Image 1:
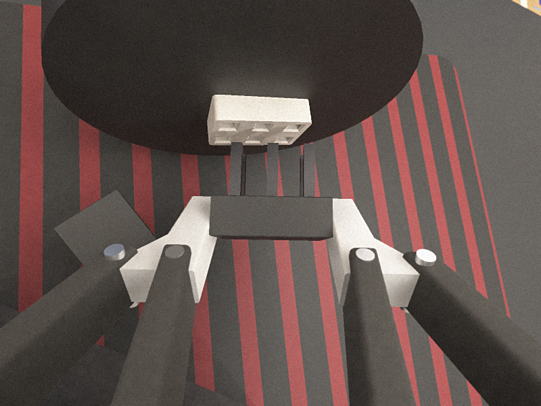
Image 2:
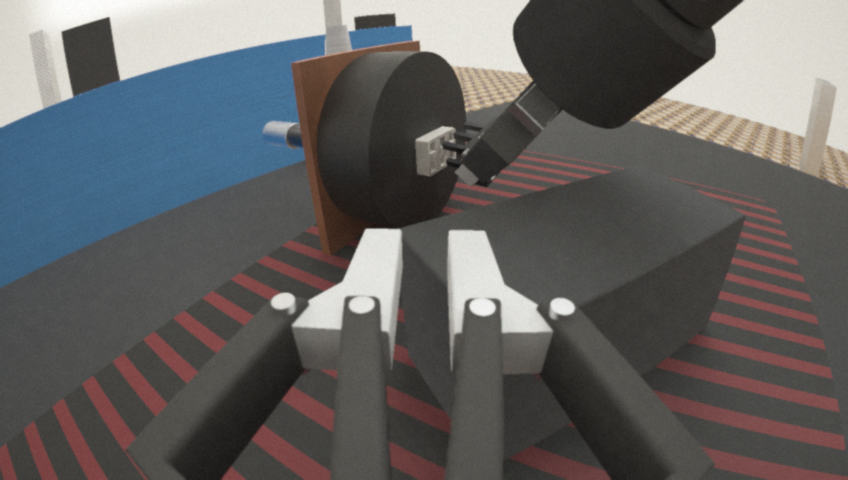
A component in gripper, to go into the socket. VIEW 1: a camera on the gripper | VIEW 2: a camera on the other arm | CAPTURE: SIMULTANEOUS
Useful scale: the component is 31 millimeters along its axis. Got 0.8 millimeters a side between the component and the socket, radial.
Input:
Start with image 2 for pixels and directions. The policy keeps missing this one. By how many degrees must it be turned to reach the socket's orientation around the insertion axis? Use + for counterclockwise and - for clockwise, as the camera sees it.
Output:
-18°

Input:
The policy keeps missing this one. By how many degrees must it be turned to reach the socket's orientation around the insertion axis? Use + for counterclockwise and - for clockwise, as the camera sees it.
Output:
-18°

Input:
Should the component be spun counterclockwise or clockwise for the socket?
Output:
Clockwise

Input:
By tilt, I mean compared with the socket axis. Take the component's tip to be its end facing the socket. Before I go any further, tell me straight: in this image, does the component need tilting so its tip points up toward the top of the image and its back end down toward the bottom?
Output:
No

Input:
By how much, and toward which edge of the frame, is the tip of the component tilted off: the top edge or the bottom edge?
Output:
4° toward the top edge

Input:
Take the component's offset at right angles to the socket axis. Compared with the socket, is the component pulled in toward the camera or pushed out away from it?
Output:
Pushed out

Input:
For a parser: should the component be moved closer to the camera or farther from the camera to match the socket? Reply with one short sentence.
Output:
It should be moved closer to the camera.

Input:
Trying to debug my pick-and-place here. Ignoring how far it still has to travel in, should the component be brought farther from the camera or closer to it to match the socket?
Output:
Closer

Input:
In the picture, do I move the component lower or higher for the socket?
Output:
Move it lower in the picture.

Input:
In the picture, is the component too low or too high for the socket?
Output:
It's too high in the picture.

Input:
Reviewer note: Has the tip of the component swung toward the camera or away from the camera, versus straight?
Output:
The tip has swung 7° away from the camera.

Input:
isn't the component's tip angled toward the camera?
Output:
no
